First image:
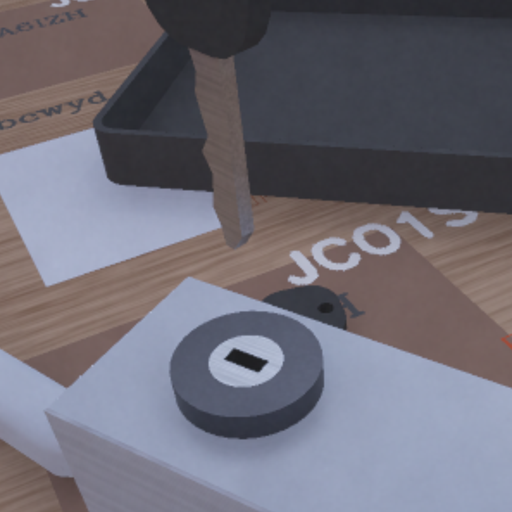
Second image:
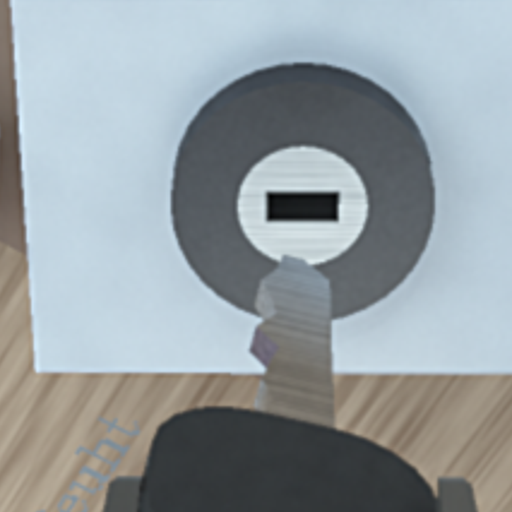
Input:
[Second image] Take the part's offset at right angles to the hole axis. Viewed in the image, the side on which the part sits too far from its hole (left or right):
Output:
Left
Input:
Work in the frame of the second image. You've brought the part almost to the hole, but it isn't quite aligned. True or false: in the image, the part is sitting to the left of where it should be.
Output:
True
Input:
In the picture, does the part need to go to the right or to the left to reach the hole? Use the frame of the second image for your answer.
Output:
It needs to go to the right.
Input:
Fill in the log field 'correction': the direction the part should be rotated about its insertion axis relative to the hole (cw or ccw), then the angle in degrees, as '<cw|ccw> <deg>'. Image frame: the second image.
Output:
ccw 15
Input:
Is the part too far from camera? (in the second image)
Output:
No
